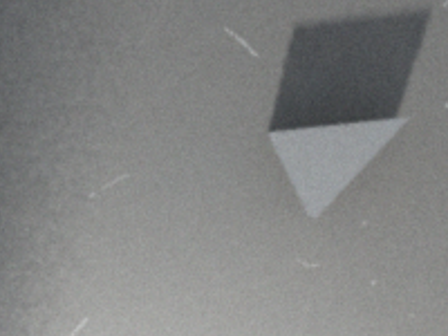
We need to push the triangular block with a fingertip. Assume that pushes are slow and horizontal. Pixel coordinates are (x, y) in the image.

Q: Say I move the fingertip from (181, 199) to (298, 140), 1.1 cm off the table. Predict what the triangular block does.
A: It slides, and turns clockwise by about 25° (seen from above).

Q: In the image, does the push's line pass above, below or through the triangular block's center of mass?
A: Above it

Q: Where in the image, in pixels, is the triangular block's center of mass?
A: (327, 156)

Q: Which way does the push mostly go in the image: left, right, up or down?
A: right
